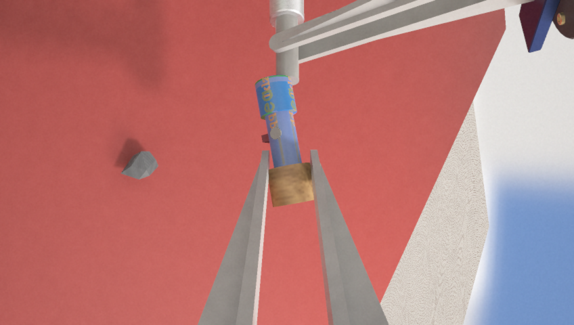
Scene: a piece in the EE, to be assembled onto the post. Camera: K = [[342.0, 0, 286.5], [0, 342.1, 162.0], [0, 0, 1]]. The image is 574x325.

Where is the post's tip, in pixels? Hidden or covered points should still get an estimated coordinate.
(287, 81)
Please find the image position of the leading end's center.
(272, 81)
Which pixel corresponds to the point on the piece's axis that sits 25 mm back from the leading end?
(281, 128)
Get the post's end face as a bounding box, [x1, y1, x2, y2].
[275, 75, 299, 86]
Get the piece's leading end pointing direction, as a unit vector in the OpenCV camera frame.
[-0.18, -0.98, 0.10]
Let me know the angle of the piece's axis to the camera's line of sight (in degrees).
71.0
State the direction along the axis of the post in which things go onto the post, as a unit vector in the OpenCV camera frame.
[-0.01, -0.98, 0.21]
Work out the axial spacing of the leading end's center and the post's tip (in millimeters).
2.0
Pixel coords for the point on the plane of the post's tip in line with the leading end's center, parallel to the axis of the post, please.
(272, 78)
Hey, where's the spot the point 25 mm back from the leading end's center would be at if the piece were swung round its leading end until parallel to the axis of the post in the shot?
(272, 127)
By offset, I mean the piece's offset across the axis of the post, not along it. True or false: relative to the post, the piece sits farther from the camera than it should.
False
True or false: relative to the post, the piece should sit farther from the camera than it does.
True
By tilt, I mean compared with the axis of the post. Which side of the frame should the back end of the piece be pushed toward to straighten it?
Left
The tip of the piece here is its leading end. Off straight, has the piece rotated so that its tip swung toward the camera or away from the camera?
Toward the camera
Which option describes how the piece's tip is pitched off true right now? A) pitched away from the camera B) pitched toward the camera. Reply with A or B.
B
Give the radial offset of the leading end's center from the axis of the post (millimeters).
8.5
